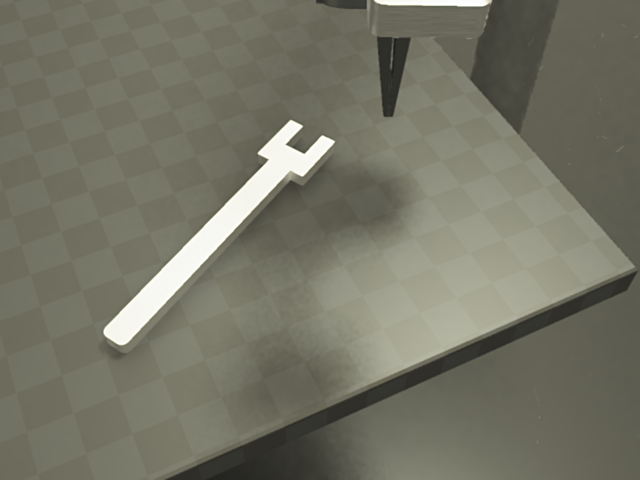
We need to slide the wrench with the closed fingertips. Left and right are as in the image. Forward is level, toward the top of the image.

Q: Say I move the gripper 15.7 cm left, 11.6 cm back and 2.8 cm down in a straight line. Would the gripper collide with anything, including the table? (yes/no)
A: no
